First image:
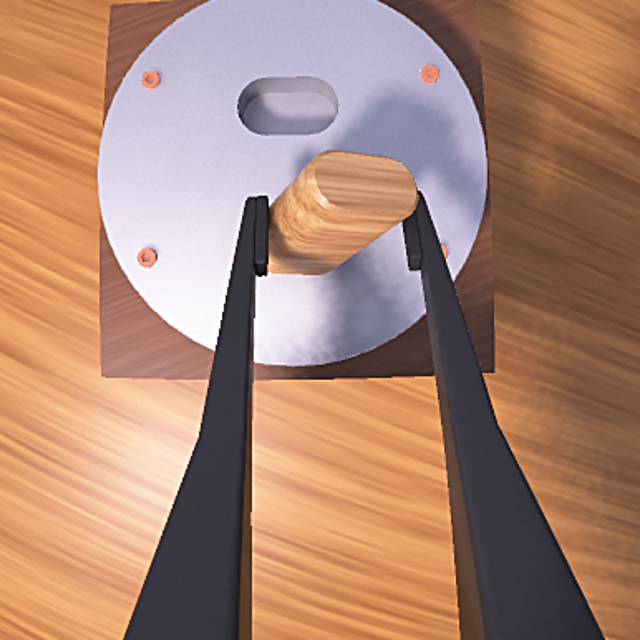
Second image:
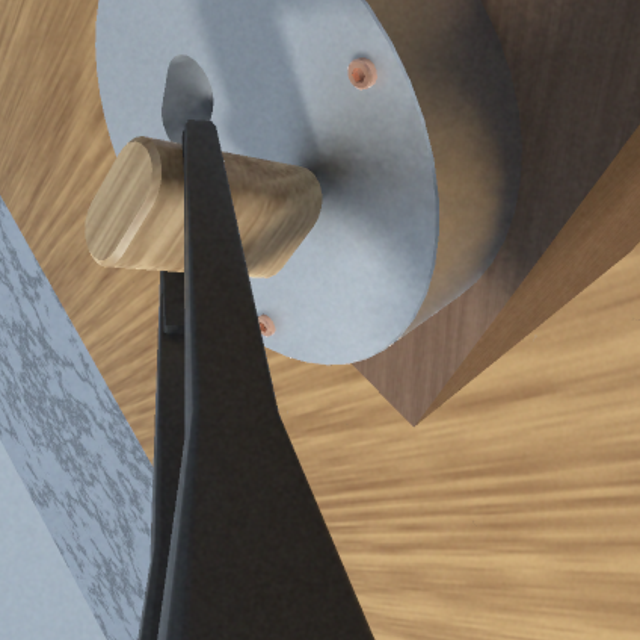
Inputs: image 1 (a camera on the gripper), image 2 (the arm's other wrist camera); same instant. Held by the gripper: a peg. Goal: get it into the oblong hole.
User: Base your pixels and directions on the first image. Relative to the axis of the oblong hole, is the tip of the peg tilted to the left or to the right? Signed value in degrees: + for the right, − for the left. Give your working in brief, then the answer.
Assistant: Tip at [292, 248]
30 mm back along its center line: [346, 200]
If it were straight, that would be at [286, 239]
The difference has a component of 59.9 px to the right
At about 4.96 px/mm, that's 59.9 / 4.96 = 12.1 mm
Its back end leans asin(12.1 / 30) = 24° that way, so its tip points to the left
=> -24

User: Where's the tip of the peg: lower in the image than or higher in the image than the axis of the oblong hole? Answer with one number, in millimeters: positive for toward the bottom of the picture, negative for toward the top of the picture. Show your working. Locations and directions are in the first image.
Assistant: Tip at [292, 248], oblong hole at [287, 105]
Gap along the axis ≈ 5.2 mm
Pushed straight in, it lands at [292, 249]
Its miss has a component of 144.3 px toward the bottom of the picture
Scale that way ≈ 3.9 px/mm
Offset = 144.3 / 3.9 = 37.0 mm
=> +37.0

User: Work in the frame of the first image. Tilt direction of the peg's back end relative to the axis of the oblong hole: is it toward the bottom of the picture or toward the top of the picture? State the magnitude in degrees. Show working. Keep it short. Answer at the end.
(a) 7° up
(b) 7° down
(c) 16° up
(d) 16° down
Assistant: Tip at [292, 248]
30 mm back along its center line: [346, 200]
If it were straight, that would be at [286, 239]
The difference has a component of 40.2 px toward the top of the picture
At about 4.94 px/mm, that's 40.2 / 4.94 = 8.1 mm
Its back end leans asin(8.1 / 30) = 16° that way, so its tip points toward the bottom of the picture
=> c
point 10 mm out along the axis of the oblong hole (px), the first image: [286, 94]
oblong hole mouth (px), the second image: [186, 108]
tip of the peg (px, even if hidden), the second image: [283, 223]
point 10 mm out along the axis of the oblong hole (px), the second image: [150, 123]
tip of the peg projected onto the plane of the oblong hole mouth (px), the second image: [302, 213]
